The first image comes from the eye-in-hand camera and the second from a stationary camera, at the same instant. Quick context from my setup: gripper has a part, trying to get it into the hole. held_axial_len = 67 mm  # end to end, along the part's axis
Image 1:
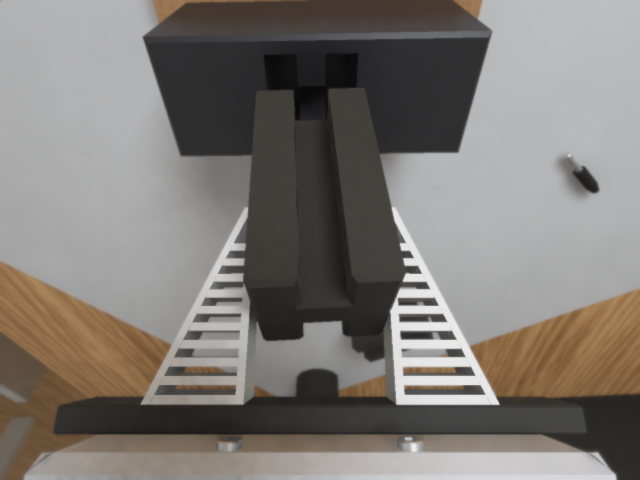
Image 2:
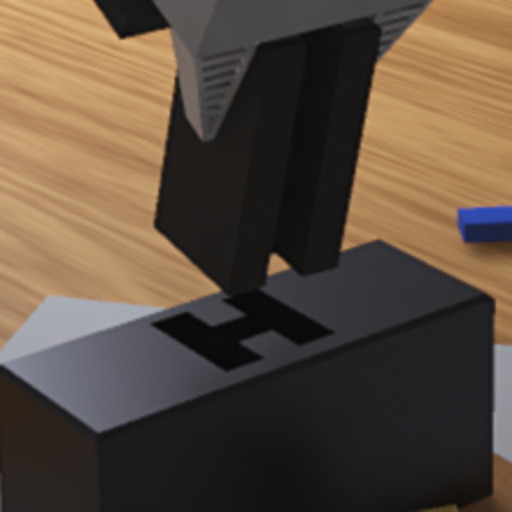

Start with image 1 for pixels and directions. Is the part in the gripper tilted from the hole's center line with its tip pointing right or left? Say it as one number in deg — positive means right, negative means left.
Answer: -4
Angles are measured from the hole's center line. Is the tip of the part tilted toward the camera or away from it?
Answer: toward
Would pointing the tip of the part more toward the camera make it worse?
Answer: Yes
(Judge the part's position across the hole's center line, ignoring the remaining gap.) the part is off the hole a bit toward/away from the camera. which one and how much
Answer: away, 1.6 mm
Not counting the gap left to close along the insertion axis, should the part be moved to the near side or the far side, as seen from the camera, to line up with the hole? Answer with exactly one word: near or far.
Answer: near
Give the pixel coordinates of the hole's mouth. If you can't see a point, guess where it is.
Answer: (312, 101)
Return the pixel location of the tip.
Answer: (311, 131)
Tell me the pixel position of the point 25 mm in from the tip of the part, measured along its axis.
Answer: (315, 184)
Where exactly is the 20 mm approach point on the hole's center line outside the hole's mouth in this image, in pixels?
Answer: (311, 125)
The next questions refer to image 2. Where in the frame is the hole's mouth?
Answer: (242, 328)
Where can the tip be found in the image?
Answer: (244, 251)
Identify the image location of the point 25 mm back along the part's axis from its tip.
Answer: (259, 161)
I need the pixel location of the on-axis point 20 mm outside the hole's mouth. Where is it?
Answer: (240, 253)
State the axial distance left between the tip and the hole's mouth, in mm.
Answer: 21.1
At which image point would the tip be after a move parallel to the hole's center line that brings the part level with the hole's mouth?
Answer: (246, 330)
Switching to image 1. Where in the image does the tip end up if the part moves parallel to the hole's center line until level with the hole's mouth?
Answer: (312, 105)
